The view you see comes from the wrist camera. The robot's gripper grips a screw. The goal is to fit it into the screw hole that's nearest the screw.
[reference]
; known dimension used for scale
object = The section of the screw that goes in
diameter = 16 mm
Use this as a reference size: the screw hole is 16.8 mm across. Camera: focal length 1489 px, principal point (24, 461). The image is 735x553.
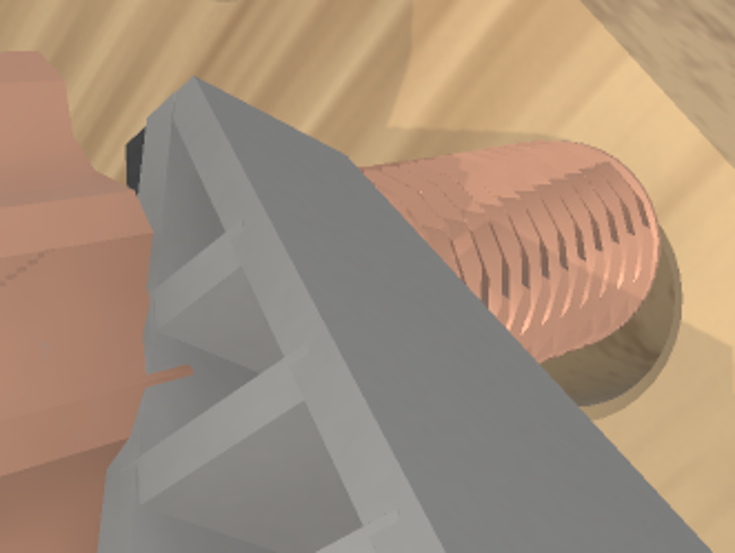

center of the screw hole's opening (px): (562, 300)
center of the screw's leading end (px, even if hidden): (560, 245)
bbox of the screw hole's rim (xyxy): [469, 191, 666, 408]
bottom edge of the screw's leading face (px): (571, 341)
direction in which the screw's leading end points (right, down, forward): [0.71, -0.21, 0.67]
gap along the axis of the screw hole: 0.003 m
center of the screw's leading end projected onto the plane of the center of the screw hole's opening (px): (582, 243)

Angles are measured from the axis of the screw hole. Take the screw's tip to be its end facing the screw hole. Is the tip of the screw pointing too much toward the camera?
No

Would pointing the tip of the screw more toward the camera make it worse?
No

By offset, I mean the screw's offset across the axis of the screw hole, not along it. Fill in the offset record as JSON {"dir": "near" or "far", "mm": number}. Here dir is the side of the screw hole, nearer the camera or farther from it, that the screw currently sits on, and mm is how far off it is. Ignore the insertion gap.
{"dir": "near", "mm": 2}

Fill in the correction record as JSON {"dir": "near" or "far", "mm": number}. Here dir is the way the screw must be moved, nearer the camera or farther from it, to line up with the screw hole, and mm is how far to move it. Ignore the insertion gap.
{"dir": "far", "mm": 2}

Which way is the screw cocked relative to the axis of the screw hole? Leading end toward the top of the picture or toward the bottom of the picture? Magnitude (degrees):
4° up

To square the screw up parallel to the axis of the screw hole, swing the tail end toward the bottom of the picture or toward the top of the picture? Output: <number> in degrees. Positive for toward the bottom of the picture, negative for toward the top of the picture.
-4
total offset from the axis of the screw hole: 0.005 m
